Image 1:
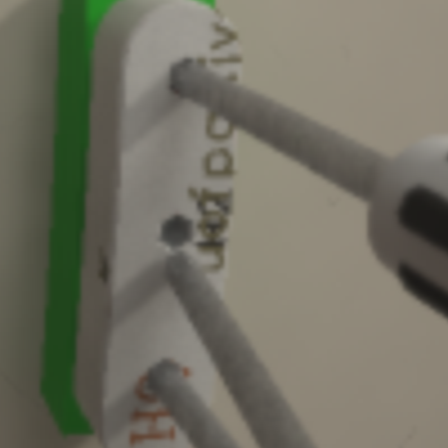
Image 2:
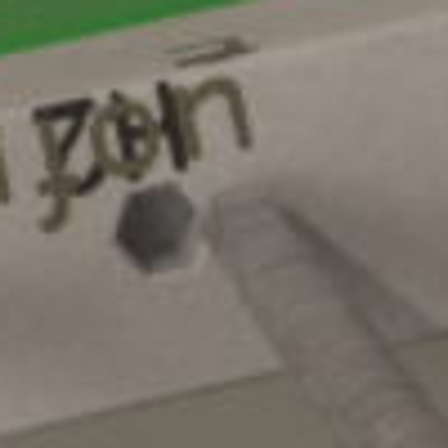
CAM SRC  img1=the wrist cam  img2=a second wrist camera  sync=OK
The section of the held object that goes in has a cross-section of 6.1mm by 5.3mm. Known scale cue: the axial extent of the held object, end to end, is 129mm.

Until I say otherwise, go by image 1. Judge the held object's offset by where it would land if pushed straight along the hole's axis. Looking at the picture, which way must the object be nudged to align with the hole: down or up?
Up
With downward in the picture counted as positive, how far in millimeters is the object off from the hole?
+5.2 mm
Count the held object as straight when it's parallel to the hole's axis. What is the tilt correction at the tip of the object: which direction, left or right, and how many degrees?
Left, 7°
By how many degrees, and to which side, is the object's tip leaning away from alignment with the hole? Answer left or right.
7 degrees, right
